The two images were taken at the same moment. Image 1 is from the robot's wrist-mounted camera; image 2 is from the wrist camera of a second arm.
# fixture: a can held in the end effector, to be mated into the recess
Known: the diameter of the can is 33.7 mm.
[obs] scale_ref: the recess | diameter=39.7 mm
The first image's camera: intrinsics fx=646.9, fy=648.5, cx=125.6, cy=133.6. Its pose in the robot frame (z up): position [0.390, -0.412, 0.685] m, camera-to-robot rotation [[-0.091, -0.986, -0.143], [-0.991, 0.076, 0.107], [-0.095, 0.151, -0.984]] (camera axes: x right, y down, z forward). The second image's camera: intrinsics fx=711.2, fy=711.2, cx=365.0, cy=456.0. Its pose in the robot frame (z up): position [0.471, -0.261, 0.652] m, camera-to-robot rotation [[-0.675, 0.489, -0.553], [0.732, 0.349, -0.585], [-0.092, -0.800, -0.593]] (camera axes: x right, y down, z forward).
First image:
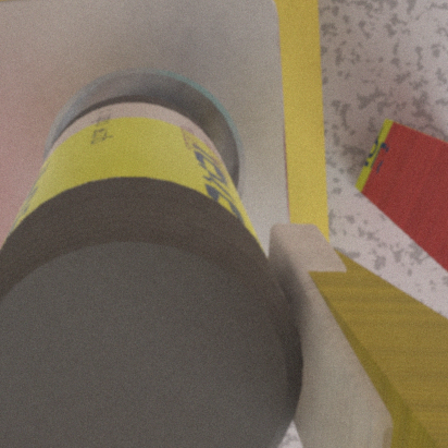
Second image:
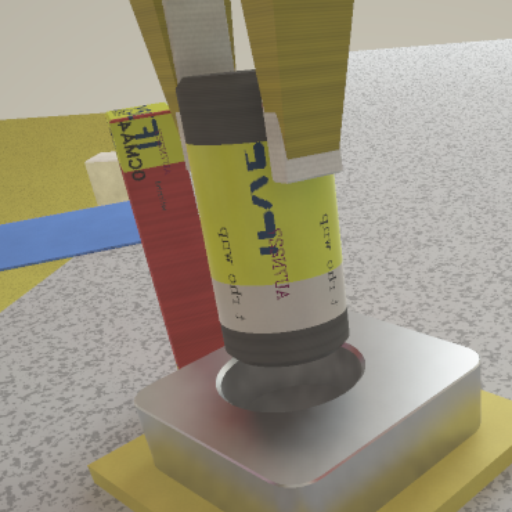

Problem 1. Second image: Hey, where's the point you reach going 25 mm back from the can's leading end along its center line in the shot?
[275, 252]
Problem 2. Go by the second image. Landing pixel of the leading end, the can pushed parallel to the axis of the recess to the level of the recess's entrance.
[293, 372]
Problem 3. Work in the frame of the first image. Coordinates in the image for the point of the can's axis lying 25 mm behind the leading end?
[133, 227]
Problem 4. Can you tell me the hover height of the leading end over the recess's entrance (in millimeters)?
8.4
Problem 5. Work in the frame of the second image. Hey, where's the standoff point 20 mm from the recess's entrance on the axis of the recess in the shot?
[279, 304]
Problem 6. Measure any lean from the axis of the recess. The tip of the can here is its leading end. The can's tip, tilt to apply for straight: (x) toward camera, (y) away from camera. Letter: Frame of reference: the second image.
y
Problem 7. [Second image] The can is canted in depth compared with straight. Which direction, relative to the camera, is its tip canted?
Toward the camera
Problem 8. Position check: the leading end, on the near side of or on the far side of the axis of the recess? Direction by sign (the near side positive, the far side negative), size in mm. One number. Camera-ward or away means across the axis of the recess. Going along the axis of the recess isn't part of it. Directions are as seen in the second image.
0.9
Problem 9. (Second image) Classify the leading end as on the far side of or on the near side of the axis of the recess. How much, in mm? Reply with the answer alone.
0.9 mm to the near side
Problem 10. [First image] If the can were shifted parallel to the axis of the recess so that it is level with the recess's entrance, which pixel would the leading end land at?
[137, 170]
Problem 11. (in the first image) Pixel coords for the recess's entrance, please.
[142, 170]
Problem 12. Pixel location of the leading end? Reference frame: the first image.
[133, 179]
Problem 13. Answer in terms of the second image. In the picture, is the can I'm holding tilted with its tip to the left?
Yes
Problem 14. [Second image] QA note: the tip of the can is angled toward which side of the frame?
Left
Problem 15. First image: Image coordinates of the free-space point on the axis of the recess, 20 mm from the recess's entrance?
[134, 193]
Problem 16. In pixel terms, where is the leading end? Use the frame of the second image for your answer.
[288, 345]
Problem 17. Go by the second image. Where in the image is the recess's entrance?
[290, 371]
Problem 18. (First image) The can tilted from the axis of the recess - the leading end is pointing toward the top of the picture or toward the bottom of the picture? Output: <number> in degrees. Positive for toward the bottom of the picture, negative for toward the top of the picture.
-5
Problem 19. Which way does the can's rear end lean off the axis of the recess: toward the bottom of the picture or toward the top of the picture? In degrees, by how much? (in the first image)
5° down
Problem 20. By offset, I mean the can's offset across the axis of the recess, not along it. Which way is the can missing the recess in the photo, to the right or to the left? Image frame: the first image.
It's missing it to the left.
